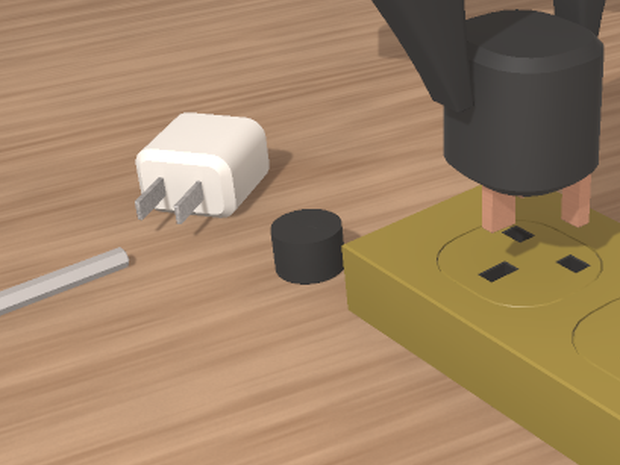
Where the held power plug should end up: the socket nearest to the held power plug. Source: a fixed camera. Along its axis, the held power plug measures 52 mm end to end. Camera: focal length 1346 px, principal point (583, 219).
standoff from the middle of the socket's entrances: 14 mm
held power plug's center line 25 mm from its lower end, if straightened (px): (517, 133)
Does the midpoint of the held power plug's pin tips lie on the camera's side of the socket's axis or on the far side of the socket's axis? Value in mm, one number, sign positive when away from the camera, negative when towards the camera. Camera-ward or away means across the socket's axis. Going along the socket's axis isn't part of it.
-2
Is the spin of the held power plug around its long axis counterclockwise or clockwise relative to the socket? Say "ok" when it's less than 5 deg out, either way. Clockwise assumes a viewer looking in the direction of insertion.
ok
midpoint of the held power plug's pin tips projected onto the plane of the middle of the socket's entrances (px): (521, 264)
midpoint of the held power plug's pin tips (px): (519, 218)
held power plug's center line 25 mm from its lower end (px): (521, 131)
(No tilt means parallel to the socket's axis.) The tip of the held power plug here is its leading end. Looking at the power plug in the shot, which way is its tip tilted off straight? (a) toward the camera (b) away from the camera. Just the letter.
a
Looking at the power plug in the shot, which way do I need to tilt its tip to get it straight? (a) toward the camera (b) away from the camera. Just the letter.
b
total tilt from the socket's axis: 3 deg
